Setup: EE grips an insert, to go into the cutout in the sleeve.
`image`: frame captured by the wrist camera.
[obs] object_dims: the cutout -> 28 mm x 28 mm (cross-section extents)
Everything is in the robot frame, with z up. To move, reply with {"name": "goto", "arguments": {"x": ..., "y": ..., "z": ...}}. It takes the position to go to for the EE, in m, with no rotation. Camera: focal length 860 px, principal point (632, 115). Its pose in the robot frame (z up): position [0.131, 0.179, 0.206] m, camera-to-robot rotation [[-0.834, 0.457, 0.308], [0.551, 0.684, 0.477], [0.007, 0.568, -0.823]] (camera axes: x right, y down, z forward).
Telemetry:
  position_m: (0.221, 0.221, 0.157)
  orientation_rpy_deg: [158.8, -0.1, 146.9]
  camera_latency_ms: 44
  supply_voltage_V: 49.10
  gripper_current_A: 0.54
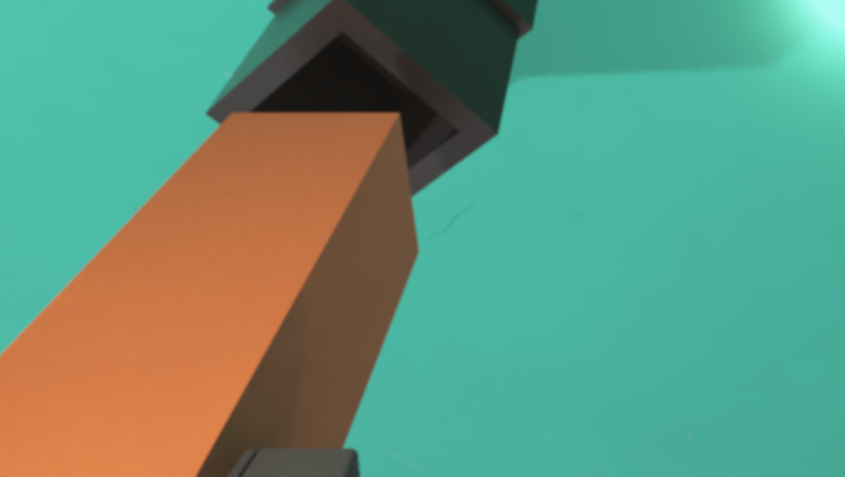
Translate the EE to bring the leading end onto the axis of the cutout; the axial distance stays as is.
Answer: {"name": "goto", "arguments": {"x": 0.221, "y": 0.220, "z": 0.157}}
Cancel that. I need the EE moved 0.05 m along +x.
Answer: {"name": "goto", "arguments": {"x": 0.271, "y": 0.221, "z": 0.157}}
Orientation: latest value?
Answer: [158.8, -0.1, 146.9]
